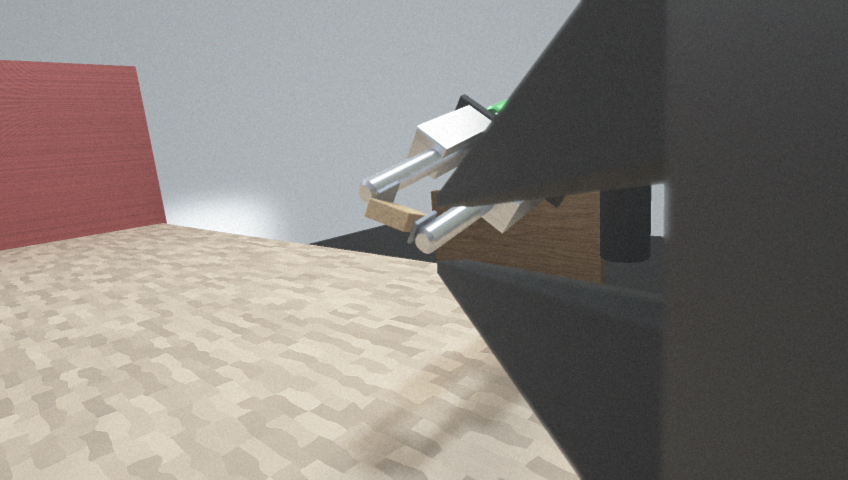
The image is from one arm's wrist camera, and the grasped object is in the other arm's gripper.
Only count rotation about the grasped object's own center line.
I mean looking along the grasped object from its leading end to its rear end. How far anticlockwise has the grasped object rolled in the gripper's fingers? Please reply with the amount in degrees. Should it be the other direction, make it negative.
18
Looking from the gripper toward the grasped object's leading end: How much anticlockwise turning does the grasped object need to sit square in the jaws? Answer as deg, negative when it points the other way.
18
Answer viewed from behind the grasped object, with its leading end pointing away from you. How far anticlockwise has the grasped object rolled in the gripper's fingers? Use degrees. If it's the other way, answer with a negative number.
-18
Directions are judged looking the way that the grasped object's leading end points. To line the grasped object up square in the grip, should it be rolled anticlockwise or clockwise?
anticlockwise
